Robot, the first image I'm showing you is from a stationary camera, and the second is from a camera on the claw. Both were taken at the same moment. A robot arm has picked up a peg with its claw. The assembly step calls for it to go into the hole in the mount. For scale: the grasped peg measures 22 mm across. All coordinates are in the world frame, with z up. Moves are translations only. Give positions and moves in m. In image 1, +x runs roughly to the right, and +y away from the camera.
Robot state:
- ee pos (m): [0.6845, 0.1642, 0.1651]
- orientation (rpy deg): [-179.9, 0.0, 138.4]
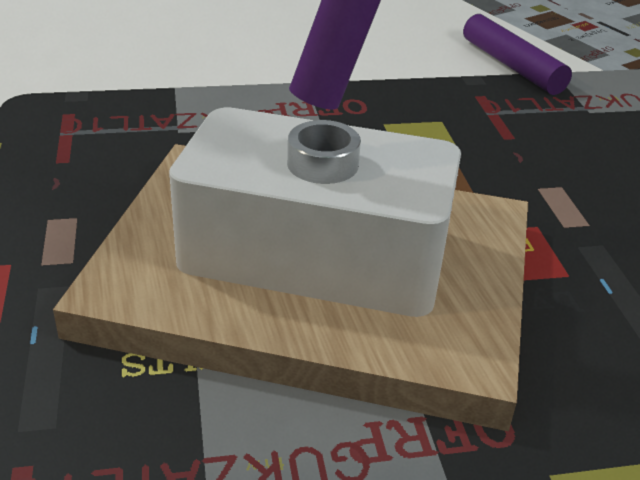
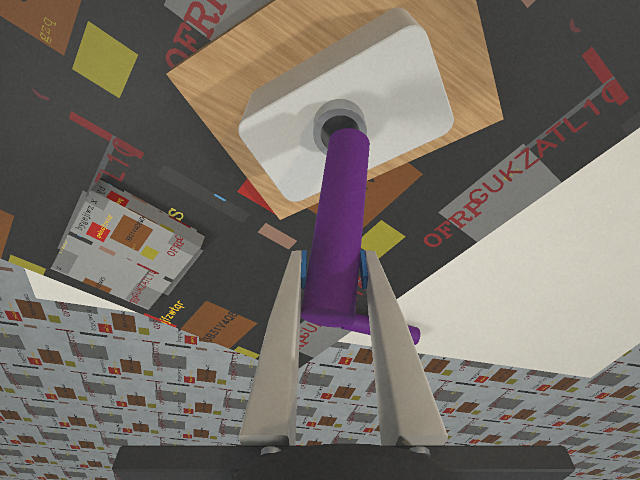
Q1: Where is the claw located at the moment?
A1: [0.6845, 0.1642, 0.1651]
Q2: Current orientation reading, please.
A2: [-179.9, 0.0, 138.4]
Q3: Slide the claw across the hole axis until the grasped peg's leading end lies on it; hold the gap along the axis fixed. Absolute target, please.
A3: [0.6897, 0.1642, 0.1651]
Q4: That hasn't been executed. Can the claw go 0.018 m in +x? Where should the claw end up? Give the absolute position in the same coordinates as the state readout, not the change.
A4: [0.7025, 0.1642, 0.1651]
